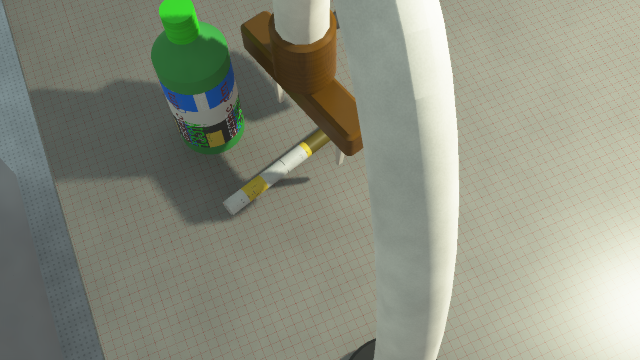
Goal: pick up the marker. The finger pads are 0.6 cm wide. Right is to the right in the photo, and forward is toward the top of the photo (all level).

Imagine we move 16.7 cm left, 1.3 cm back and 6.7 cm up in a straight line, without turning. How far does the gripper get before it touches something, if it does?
About 1.9 cm
